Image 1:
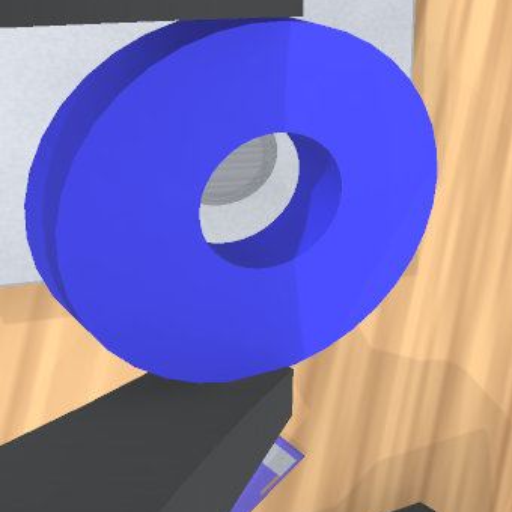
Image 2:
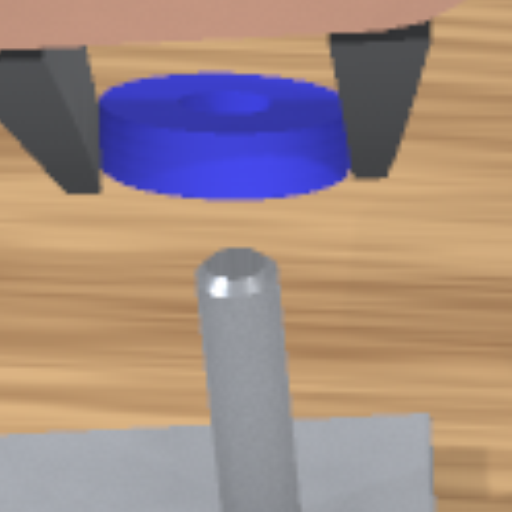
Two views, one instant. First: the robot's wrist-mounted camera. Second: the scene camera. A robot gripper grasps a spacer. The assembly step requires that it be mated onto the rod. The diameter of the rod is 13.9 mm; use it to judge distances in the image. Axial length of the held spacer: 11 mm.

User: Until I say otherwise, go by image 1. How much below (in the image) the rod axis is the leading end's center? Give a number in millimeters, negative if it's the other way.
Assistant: -0.1
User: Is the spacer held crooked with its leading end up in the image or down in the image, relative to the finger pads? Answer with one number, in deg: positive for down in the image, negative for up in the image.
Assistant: -4.9
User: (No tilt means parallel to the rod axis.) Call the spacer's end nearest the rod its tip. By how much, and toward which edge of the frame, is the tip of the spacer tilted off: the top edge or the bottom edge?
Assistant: 5.5° toward the top edge
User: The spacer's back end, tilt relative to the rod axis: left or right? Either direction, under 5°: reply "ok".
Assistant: Right
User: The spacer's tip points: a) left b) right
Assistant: a
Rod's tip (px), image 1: (222, 157)
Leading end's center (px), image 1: (233, 179)
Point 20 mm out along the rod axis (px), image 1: (235, 181)
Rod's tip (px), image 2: (235, 263)
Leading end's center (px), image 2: (225, 167)
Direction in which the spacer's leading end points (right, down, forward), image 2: [-0.05, 0.93, 0.37]
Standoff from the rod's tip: 18.8 mm
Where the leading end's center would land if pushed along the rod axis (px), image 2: (235, 263)
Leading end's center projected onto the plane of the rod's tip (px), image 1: (221, 156)
